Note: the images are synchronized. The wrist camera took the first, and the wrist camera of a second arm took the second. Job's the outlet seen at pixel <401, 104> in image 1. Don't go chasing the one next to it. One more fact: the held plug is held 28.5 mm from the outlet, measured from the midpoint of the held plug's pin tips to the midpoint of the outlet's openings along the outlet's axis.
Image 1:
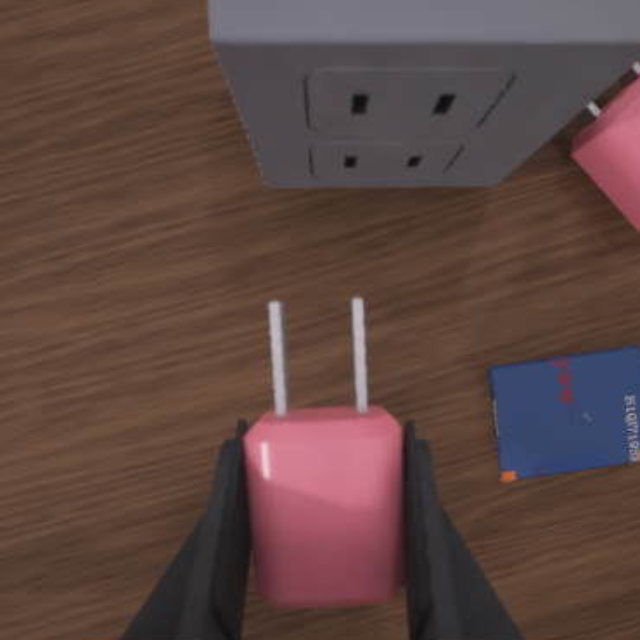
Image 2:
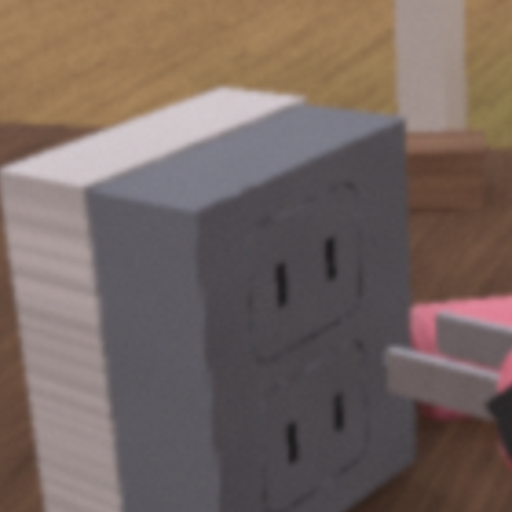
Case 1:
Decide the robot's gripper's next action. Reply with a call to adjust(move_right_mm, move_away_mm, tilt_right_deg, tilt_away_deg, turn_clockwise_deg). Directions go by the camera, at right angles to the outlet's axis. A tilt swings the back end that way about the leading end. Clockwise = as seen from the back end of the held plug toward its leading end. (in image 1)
adjust(13.5, -0.6, -2, -1, 2)
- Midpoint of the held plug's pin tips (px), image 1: (316,299)
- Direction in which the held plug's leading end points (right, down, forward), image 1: [-0.05, -0.99, -0.13]
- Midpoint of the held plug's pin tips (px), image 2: (413,349)
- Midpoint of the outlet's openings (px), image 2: (306,272)
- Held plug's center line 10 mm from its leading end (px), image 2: (477,366)
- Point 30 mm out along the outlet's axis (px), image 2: (474,309)
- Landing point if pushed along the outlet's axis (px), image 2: (253,309)
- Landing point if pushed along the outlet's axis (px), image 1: (312,109)
